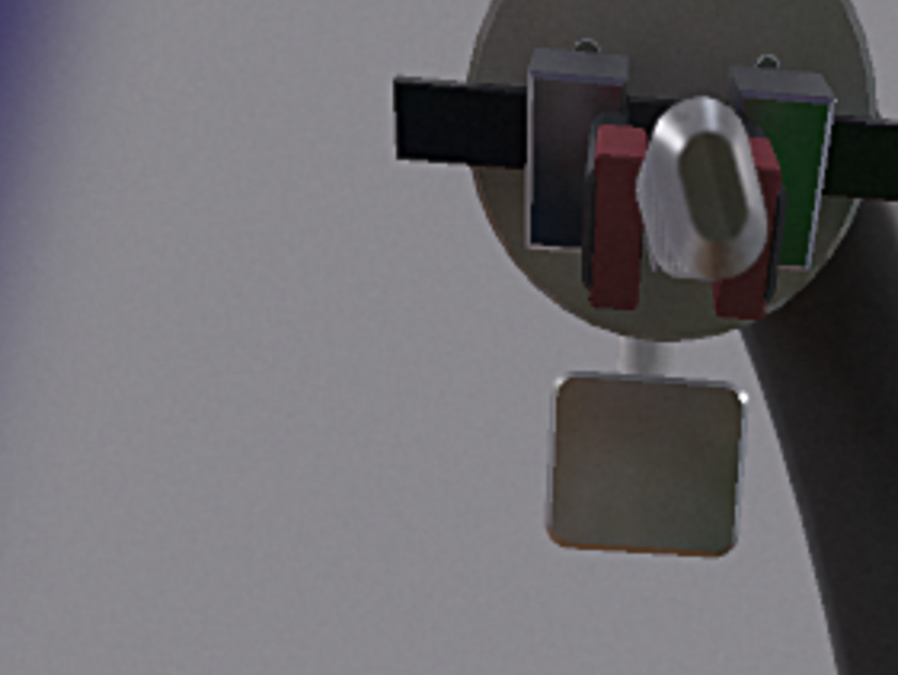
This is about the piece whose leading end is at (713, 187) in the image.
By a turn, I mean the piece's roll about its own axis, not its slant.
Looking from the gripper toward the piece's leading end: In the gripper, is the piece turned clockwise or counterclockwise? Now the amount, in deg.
Clockwise, 21°

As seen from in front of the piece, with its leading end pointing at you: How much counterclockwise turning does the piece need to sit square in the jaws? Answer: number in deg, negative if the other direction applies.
-21

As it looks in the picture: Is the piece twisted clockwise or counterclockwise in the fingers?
Counterclockwise

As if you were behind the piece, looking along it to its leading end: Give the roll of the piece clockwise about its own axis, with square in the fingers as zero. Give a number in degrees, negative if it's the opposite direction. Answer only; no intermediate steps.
+21
